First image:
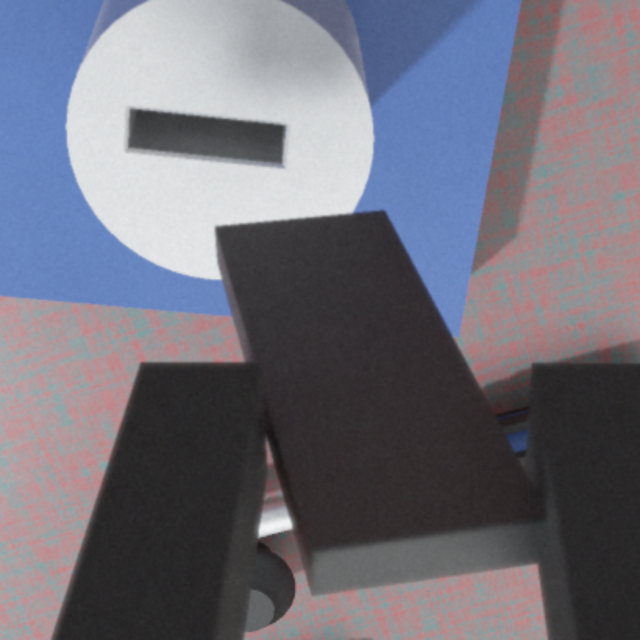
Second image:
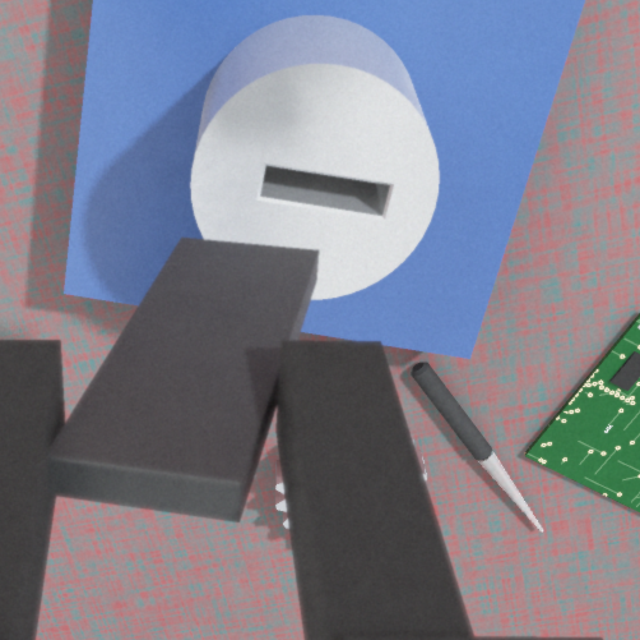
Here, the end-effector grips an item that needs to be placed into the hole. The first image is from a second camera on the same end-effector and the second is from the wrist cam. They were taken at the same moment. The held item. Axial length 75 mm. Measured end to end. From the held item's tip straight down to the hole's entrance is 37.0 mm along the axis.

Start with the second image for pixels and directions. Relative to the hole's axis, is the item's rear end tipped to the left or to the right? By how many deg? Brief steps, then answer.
Leading end at [249, 258]
50 mm back along its center line: [186, 391]
If it were straight, that would be at [242, 404]
The difference has a component of 54.9 px to the left
At about 7.13 px/mm, that's 54.9 / 7.13 = 7.7 mm
Its rear end leans asin(7.7 / 50) = 9° that way, so its leading end points to the right
Answer: left, 9°

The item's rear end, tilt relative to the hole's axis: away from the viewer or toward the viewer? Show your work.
Leading end at [249, 258]
50 mm back along its center line: [186, 391]
If it were straight, that would be at [242, 404]
The difference has a component of 11.9 px toward the viewer
At about 6.16 px/mm, that's 11.9 / 6.16 = 1.9 mm
Its rear end leans asin(1.9 / 50) = 2° that way, so its leading end points away from the viewer
Answer: toward

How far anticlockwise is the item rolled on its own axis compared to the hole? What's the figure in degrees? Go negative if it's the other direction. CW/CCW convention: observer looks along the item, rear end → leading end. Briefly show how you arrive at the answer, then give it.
Across its leading end, its midline runs from [181, 251] to [318, 265]
Matched to the hole, that would run from [182, 243] to [317, 273]
So it's rolled about 8° anticlockwise
Answer: +8

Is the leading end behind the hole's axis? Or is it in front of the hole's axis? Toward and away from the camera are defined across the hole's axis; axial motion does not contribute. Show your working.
The second image: leading end at [249, 258], hole at [324, 192]
The first image: leading end at [300, 235], hole at [207, 137]
Let g be the gap along the axis, d the offset away from the second image's camera, and s the offset to the right in the second image
s ≈ -14.5 mm
In the second image it looks 9.7 mm out along the axis: 0.36 g + 0.93 d + 0.08 s = 9.7
In the first image it looks 11.7 mm out along the axis: 0.35 g - 0.91 d + 0.24 s = 11.7
Solving: g = 36.7 mm, d = -2.5 mm
Answer: in front
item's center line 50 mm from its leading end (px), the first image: [376, 422]
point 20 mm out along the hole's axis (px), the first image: [202, 184]
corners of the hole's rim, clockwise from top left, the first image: [129, 109], [286, 126], [282, 165], [127, 149]
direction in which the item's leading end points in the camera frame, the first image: [-0.22, -0.56, 0.80]
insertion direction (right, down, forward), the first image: [-0.06, -0.55, 0.83]
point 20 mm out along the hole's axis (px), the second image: [328, 230]
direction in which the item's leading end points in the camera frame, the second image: [0.24, -0.49, 0.84]
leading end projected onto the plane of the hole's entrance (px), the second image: [252, 184]
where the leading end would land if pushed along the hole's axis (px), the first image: [297, 142]
